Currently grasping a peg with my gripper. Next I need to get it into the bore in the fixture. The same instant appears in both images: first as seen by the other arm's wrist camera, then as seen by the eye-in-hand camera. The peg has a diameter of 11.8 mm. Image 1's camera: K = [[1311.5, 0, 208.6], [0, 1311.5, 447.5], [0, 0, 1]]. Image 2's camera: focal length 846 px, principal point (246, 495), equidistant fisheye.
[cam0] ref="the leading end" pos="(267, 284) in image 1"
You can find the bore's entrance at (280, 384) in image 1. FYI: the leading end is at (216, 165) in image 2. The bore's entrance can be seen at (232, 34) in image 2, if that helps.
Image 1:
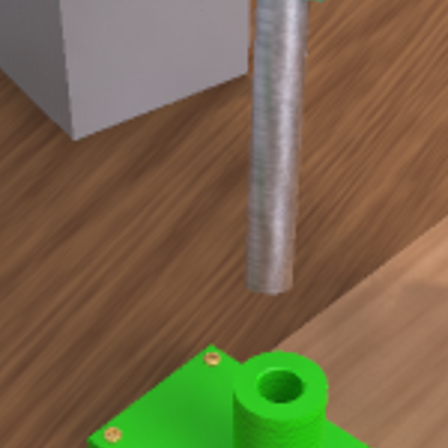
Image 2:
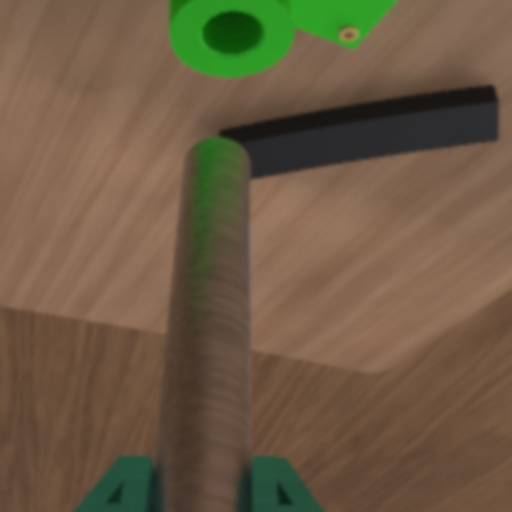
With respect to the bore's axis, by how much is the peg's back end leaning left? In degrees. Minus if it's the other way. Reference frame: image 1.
-1
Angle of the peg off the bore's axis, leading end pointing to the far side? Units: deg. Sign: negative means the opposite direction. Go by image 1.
-19
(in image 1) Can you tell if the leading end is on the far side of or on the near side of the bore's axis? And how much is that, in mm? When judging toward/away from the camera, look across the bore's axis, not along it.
0 mm
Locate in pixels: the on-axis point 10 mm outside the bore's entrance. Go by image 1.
(281, 357)
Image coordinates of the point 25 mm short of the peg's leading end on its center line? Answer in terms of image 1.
(273, 185)
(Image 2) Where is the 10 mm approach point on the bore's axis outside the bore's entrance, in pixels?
(234, 68)
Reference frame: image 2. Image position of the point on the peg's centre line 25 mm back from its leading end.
(212, 250)
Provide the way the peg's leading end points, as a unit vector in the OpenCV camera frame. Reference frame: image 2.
[0.00, -0.81, 0.58]
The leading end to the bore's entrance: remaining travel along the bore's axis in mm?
35 mm
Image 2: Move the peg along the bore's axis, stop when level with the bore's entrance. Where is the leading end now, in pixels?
(210, 37)
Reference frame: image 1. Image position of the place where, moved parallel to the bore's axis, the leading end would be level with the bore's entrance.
(264, 382)
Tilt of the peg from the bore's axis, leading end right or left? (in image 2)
Right
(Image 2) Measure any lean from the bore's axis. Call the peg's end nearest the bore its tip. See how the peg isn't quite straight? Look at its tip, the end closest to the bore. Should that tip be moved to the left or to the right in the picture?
Left
